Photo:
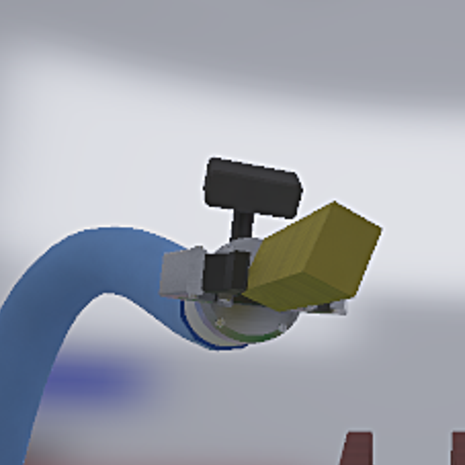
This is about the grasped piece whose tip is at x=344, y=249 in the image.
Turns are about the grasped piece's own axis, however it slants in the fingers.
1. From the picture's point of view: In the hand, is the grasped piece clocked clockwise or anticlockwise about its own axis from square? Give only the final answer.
clockwise
